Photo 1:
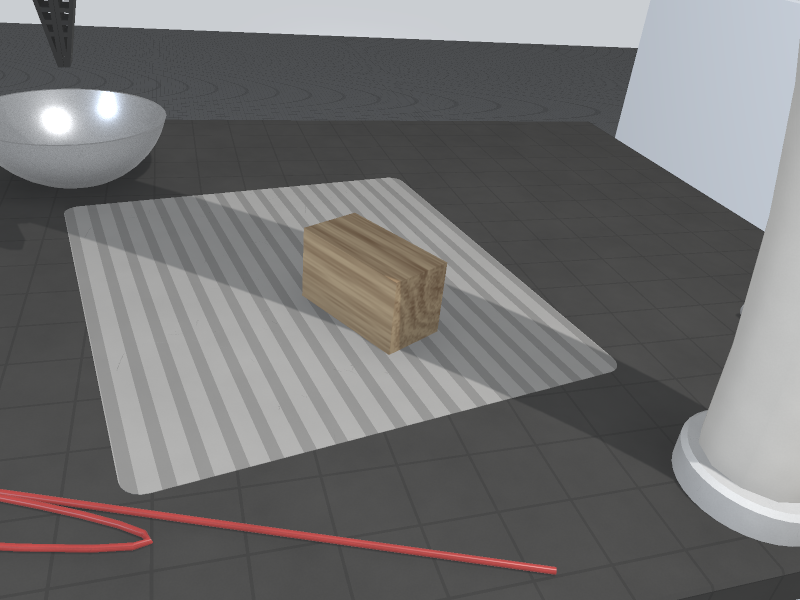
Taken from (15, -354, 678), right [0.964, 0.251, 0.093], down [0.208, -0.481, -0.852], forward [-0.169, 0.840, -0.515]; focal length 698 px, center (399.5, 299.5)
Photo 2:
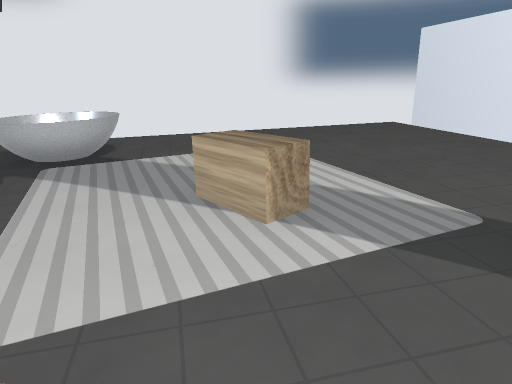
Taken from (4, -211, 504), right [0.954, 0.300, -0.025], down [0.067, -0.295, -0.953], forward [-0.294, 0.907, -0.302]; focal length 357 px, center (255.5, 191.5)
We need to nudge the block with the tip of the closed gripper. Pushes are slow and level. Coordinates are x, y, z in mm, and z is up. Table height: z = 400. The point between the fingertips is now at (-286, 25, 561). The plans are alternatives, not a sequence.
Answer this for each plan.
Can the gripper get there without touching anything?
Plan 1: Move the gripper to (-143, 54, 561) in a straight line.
Yes.
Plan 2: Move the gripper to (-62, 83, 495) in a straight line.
Yes.
